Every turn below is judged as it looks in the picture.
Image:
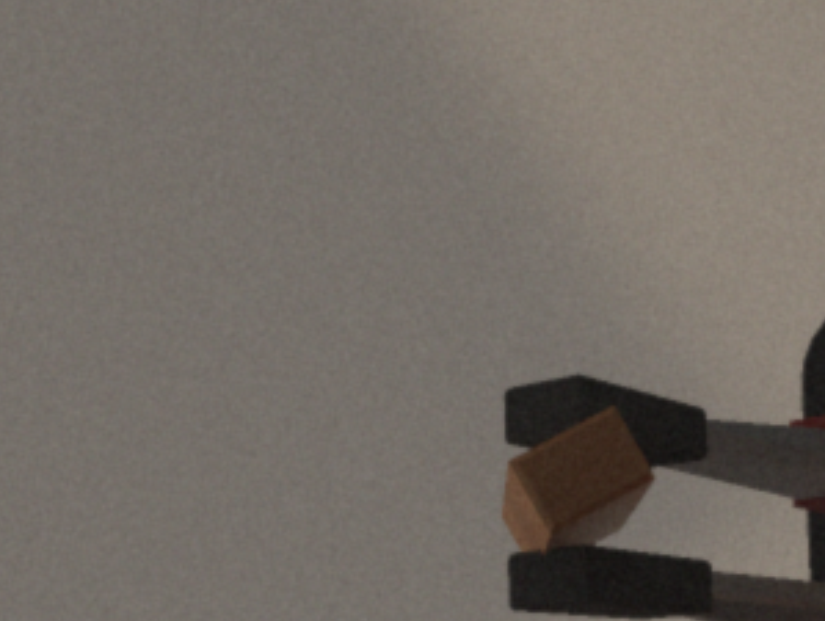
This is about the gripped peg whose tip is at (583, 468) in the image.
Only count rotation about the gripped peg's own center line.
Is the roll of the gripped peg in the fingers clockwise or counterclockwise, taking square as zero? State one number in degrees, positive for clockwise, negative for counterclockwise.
-27.9

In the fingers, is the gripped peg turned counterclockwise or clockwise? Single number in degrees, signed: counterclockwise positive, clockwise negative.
+27.9
